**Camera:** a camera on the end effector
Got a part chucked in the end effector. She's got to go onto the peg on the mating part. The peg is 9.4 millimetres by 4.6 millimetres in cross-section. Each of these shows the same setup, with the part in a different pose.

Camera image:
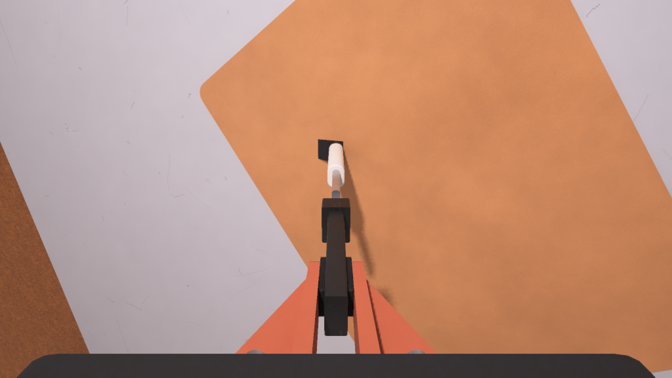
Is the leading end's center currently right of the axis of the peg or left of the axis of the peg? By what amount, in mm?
0.0 mm

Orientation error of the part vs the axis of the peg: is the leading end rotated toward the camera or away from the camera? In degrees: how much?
0 degrees

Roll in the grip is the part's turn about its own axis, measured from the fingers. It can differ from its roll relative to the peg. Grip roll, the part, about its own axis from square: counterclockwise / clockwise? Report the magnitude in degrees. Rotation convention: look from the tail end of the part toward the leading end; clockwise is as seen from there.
0 degrees

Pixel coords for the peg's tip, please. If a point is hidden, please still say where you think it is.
(336, 198)

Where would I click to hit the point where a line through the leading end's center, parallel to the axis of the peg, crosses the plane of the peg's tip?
(336, 198)

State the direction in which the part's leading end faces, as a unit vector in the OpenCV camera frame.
[0.00, -0.34, 0.94]

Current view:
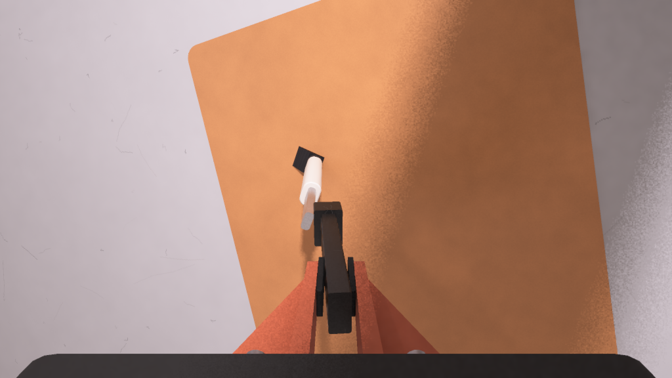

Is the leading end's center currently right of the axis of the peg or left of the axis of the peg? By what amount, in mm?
right, 9.6 mm

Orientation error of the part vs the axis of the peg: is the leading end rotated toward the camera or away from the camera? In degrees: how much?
away, 2 degrees

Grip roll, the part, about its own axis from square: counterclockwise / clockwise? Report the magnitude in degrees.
0 degrees

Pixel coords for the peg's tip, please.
(307, 221)

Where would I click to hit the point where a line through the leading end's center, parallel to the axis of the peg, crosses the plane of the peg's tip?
(327, 218)

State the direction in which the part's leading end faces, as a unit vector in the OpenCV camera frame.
[-0.07, -0.30, 0.95]

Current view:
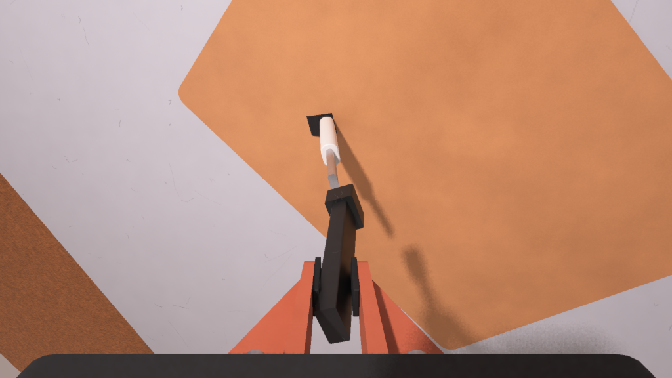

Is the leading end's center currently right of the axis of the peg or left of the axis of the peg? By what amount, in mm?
right, 4.8 mm

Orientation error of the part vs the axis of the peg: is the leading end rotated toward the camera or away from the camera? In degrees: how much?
0 degrees

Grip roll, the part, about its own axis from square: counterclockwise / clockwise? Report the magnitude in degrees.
counterclockwise, 19 degrees

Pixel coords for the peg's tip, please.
(333, 182)

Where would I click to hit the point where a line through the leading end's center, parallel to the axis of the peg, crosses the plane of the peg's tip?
(342, 180)

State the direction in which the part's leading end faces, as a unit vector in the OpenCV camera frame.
[0.08, -0.47, 0.88]

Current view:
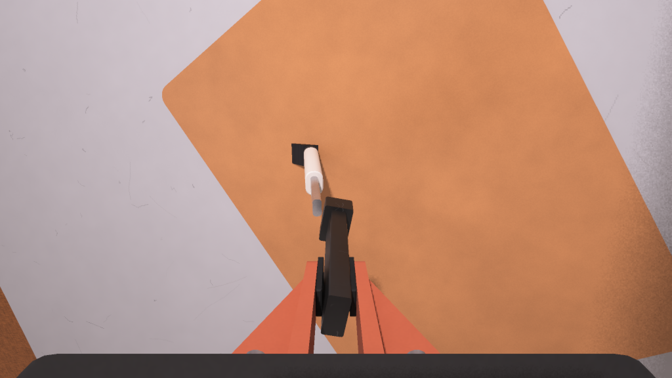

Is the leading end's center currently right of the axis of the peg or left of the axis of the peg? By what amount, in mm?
right, 8.6 mm

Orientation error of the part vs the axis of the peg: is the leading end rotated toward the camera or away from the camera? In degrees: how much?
away, 1 degree

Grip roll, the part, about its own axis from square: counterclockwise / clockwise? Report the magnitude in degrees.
clockwise, 10 degrees

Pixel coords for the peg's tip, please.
(317, 207)

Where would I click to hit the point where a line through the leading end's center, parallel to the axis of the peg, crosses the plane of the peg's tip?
(333, 205)

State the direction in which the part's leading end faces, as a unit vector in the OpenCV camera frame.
[0.00, -0.34, 0.94]

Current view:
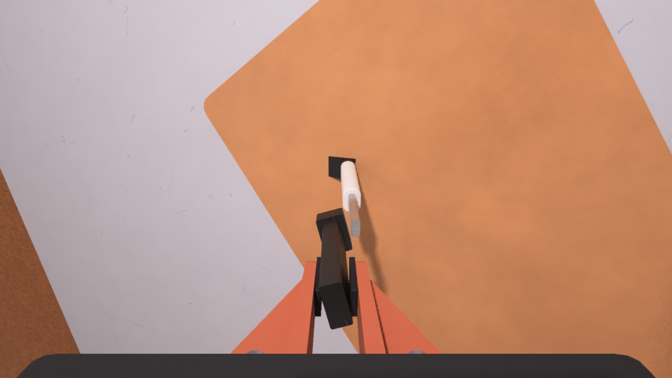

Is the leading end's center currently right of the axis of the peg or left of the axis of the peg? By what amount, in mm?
left, 10.6 mm

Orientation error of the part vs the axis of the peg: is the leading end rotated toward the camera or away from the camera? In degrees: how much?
away, 8 degrees

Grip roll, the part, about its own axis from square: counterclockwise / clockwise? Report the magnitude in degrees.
counterclockwise, 15 degrees

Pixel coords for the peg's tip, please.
(355, 228)

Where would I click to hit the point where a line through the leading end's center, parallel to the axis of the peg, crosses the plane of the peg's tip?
(334, 223)

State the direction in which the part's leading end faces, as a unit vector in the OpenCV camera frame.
[-0.01, -0.21, 0.98]

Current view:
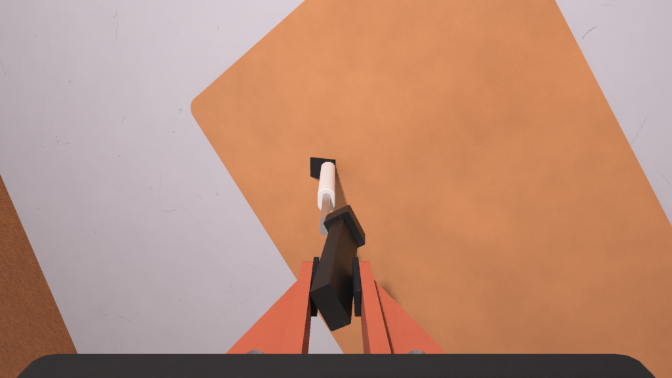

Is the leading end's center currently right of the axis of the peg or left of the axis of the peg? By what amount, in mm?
right, 10.7 mm

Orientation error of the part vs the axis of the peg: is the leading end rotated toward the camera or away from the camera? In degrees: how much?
away, 6 degrees

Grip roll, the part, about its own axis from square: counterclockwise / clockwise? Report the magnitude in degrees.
counterclockwise, 27 degrees

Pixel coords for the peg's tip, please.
(324, 227)

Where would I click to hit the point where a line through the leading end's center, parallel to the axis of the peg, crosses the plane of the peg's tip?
(345, 215)

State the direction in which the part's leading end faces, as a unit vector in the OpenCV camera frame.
[0.09, -0.24, 0.97]
